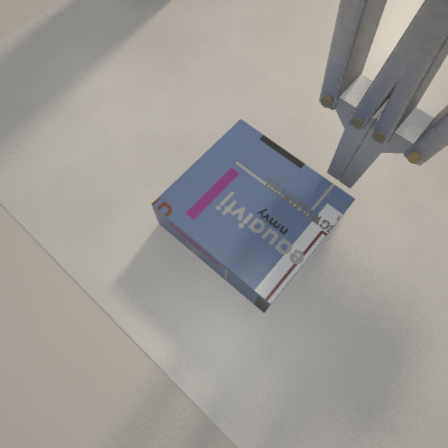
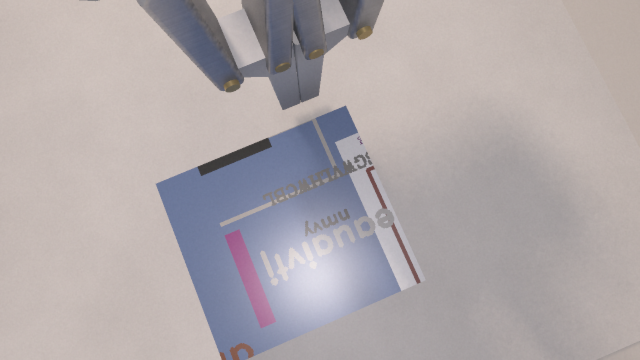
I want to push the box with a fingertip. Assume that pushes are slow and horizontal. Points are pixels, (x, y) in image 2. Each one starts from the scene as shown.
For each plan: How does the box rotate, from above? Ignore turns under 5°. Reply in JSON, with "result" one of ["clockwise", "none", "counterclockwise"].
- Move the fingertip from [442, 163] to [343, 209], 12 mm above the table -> {"result": "none"}
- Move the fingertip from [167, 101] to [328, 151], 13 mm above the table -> {"result": "clockwise"}
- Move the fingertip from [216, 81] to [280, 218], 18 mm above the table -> {"result": "none"}
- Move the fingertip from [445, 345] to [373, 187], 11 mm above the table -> {"result": "counterclockwise"}
